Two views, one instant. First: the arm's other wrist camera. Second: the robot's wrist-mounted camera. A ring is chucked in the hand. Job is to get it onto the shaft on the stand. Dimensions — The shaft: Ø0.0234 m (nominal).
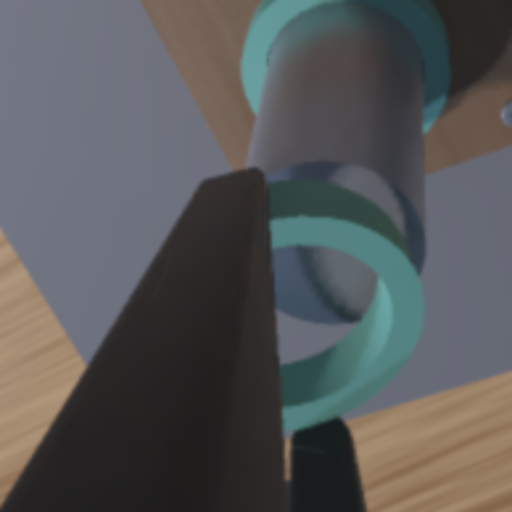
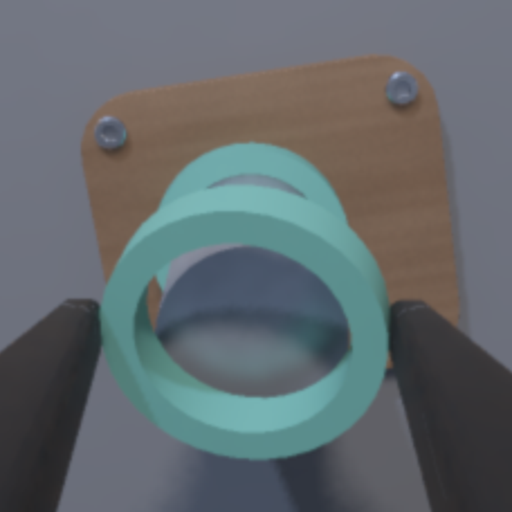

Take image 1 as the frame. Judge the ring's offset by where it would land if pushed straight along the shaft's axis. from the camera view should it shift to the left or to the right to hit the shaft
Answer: to the right
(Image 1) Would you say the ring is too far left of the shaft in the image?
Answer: Yes
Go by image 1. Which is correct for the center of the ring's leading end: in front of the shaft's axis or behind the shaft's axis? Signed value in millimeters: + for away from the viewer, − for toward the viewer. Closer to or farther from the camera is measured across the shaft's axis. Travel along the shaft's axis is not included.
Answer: 2.3
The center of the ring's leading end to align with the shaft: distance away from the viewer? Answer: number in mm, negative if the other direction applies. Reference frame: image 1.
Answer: -2.3
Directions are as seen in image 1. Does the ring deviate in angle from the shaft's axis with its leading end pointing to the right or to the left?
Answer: Left
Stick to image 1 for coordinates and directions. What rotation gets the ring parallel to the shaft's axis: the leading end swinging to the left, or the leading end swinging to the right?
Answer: Right
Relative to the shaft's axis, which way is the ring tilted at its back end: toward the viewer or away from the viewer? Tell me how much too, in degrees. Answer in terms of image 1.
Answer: Away, 3°
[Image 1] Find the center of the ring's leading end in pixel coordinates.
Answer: (278, 288)
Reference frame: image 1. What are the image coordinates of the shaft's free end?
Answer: (328, 245)
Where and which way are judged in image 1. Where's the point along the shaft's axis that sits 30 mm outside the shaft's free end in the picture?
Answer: (310, 427)
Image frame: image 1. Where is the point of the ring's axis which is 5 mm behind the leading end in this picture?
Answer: (285, 318)
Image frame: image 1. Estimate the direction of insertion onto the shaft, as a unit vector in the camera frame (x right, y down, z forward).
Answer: [0.09, -0.38, 0.92]
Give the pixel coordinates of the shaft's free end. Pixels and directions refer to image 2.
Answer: (251, 339)
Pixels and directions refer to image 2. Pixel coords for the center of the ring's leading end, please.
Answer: (250, 310)
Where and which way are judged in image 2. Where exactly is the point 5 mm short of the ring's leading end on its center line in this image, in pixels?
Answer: (243, 334)
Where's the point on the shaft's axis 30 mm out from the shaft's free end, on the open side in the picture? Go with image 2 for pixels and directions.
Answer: (253, 447)
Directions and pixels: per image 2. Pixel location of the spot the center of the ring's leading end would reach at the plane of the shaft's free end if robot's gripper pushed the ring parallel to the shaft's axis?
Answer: (250, 294)
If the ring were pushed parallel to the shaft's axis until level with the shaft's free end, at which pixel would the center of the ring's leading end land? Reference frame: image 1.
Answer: (283, 255)
